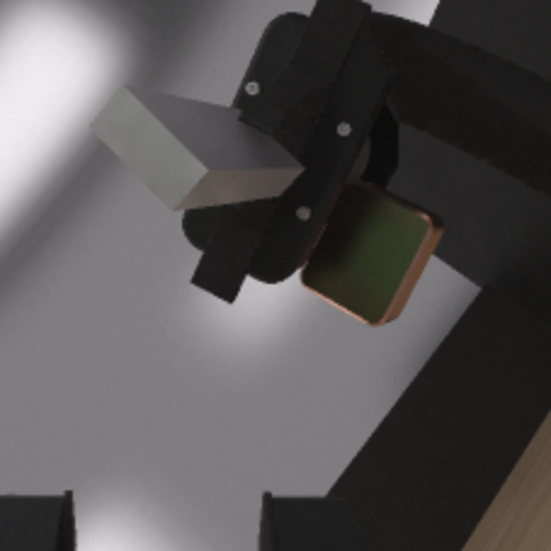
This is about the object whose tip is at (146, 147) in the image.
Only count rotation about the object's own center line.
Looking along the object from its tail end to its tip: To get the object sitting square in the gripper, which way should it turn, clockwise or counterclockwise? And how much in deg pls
clockwise, 18°

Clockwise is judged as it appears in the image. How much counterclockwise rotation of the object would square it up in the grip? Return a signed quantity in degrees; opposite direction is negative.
18

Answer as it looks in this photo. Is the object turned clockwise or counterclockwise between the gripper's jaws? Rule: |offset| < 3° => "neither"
clockwise

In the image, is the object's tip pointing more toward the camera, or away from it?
toward
